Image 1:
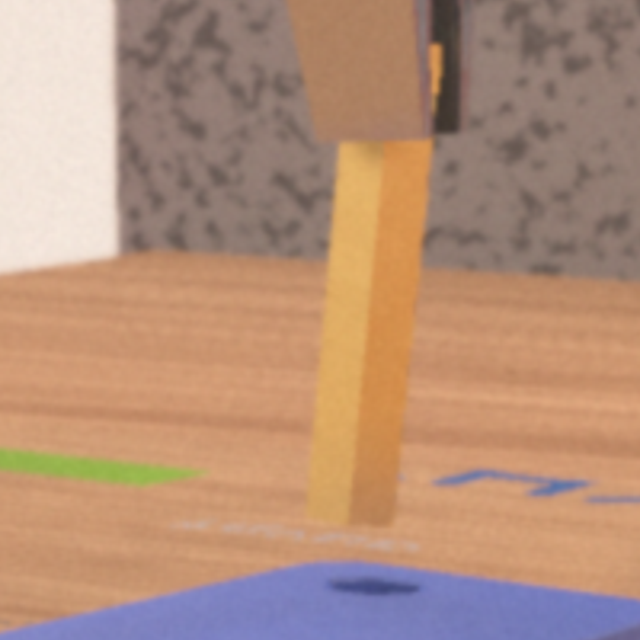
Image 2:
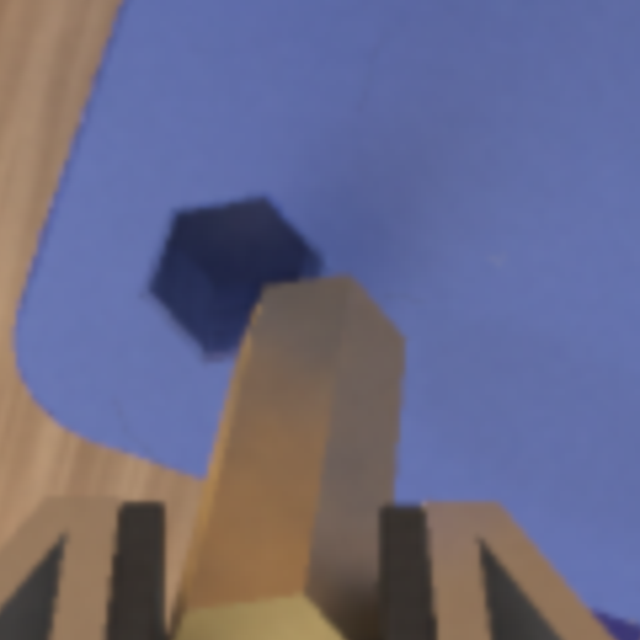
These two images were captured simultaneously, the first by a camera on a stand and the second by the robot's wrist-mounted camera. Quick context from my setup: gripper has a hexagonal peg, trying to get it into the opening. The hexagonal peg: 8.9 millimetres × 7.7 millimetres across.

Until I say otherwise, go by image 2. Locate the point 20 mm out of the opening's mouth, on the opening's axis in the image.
[215, 435]

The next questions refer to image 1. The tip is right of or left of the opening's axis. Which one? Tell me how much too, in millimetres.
Left, 2.3 mm

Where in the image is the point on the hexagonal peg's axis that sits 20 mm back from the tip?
[371, 296]

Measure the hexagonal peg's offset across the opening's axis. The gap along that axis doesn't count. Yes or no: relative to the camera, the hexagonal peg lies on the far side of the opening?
No

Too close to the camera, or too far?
Too close.

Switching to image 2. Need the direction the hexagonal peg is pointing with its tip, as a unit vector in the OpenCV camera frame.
[0.07, -0.33, 0.94]

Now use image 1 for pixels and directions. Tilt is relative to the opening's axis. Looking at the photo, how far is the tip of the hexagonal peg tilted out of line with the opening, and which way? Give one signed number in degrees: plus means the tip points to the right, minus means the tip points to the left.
-5°

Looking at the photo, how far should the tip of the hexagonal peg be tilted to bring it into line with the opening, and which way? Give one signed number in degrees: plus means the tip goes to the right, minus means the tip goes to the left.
5°

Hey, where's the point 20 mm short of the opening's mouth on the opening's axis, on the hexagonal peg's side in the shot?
[376, 367]

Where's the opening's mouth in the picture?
[374, 585]

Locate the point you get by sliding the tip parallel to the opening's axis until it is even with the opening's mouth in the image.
[349, 593]

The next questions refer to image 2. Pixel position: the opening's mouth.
[235, 279]

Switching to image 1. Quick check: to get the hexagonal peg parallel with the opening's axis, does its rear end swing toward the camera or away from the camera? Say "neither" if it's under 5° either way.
neither

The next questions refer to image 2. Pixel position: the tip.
[320, 351]

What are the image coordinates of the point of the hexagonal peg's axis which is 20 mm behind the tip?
[297, 489]

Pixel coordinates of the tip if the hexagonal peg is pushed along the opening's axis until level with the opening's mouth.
[323, 302]

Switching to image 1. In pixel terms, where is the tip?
[350, 519]

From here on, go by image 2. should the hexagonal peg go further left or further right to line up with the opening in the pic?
further left
